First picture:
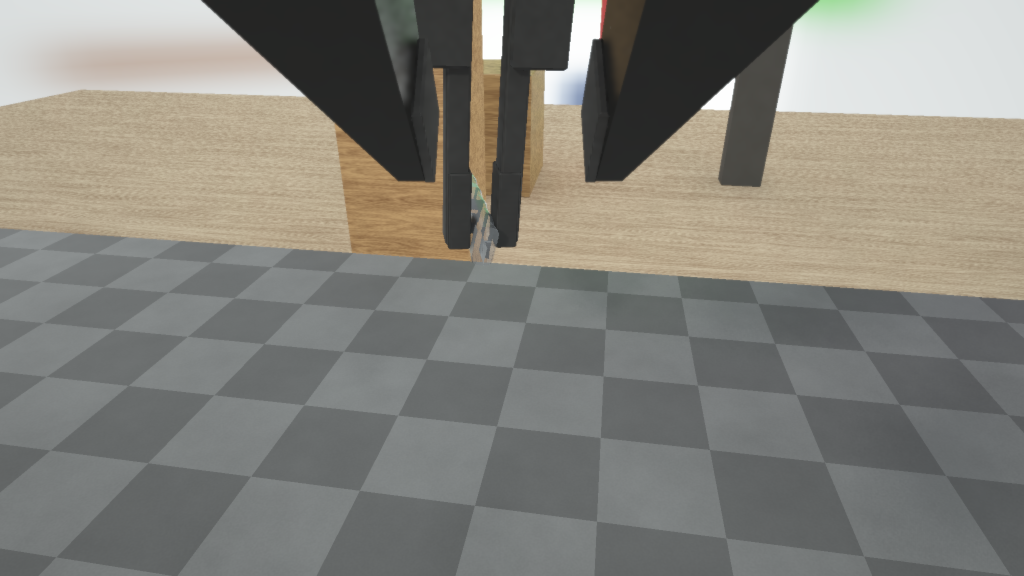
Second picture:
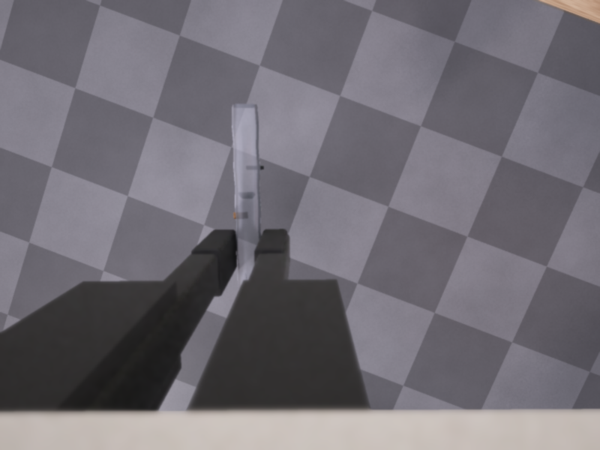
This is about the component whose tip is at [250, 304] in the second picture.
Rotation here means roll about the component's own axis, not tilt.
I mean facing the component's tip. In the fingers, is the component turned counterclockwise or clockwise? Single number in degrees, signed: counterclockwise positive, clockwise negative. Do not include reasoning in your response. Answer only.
-10
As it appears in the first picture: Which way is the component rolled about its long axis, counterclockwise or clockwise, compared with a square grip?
clockwise
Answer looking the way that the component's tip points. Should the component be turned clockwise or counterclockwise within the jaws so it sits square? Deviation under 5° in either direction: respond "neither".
clockwise
